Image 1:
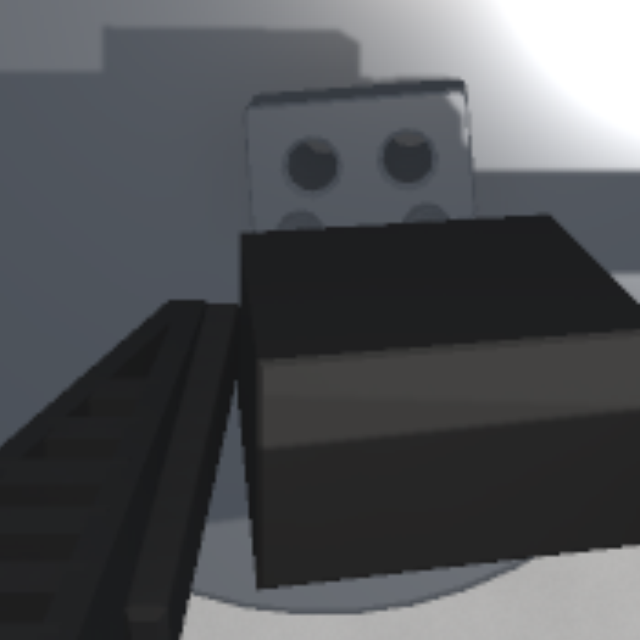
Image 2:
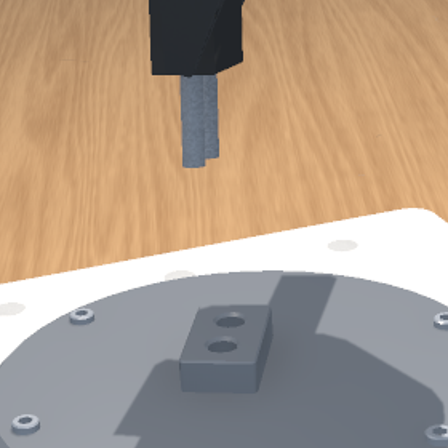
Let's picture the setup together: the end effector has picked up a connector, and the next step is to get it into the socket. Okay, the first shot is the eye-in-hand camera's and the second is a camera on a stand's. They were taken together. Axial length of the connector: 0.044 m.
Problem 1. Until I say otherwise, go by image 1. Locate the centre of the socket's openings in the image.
(359, 163)
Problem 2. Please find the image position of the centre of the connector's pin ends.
(363, 231)
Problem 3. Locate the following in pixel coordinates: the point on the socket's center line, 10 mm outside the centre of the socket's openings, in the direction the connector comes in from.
(355, 186)
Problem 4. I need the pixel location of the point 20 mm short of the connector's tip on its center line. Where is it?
(399, 309)
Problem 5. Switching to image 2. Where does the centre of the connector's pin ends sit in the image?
(201, 161)
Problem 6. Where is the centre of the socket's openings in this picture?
(226, 331)
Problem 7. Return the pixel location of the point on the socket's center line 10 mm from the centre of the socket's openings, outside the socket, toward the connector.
(223, 289)
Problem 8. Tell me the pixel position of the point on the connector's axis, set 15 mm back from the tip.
(199, 89)
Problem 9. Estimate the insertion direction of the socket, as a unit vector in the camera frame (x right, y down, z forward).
[0.08, 0.92, 0.38]
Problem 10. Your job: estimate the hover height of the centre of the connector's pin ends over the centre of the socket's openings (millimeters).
38
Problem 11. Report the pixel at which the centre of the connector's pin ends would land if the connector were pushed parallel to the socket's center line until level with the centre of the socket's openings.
(212, 326)
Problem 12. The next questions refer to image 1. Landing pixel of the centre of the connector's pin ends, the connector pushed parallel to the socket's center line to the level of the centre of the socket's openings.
(379, 134)
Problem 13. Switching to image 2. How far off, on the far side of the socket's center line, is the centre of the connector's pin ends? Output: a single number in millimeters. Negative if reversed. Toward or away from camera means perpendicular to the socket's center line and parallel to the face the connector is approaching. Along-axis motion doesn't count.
+3
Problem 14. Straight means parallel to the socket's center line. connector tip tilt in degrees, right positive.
-2
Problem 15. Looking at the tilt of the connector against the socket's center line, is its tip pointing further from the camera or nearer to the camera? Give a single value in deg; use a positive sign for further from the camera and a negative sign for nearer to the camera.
-11
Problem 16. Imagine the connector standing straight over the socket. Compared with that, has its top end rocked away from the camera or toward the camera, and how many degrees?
Away from the camera, 11 degrees.
